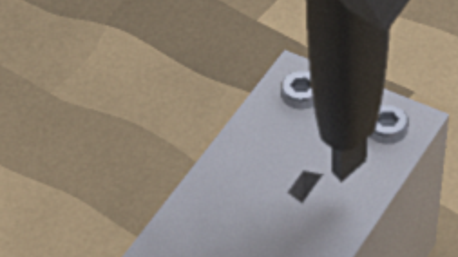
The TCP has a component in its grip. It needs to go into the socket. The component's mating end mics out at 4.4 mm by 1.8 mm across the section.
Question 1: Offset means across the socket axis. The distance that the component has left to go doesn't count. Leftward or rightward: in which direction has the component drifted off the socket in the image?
Rightward
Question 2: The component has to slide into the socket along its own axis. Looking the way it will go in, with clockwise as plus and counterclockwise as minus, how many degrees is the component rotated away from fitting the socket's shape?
+13°
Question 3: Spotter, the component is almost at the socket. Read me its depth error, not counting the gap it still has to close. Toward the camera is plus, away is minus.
+2.5 mm
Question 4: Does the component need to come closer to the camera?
No.
